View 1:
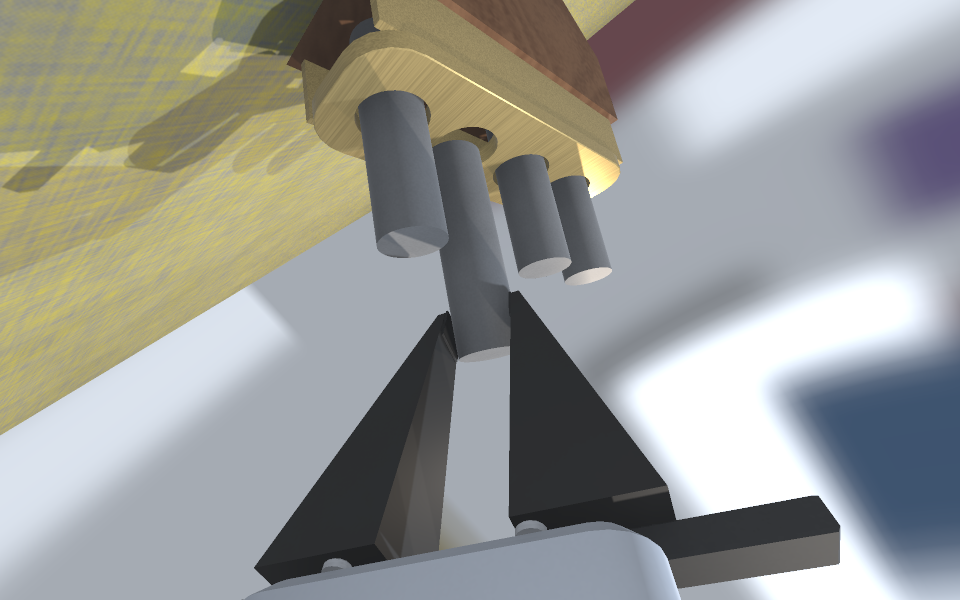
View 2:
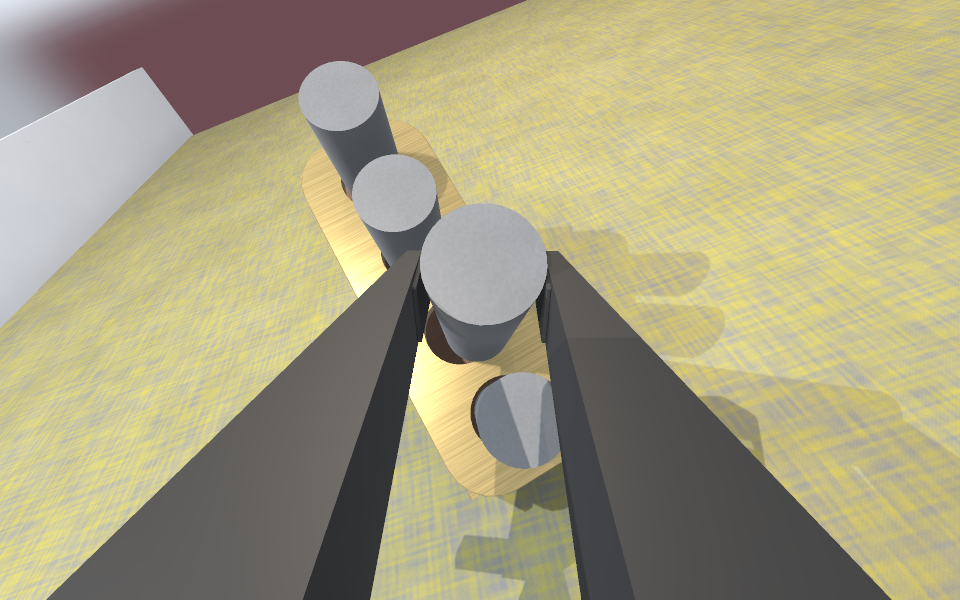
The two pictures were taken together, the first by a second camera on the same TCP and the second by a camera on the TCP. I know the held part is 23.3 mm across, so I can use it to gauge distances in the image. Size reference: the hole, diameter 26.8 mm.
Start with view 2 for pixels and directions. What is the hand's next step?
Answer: Move the held part 6.4 mm left. Then push it straight in.
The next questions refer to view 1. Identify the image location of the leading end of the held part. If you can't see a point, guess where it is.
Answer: [451, 158]
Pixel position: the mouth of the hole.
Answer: [465, 149]
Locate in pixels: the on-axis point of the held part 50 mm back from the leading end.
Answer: [474, 271]
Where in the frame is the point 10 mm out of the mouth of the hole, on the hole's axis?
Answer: [470, 169]
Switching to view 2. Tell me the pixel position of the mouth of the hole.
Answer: [460, 328]
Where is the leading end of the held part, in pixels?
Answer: [477, 329]
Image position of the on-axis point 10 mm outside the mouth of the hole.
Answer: [459, 323]
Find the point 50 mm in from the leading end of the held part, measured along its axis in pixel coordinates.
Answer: [480, 300]
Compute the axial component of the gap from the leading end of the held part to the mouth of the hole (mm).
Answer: 2.7 mm
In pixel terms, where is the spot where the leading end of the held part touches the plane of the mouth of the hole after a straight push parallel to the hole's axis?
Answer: [477, 330]
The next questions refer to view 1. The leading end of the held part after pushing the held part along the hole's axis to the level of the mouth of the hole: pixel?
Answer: [450, 152]
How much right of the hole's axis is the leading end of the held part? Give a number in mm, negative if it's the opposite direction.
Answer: -6.4
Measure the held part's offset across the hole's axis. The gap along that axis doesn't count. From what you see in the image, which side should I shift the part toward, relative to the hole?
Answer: The right
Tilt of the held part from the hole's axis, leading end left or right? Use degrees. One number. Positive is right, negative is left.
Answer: 0
